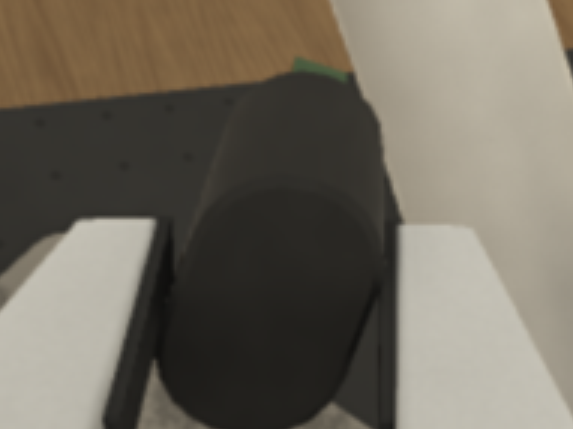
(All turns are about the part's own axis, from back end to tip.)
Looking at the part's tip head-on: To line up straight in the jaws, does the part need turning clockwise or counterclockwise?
clockwise
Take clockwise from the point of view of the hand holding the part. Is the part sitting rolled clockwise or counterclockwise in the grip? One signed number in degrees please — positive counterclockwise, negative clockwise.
-18
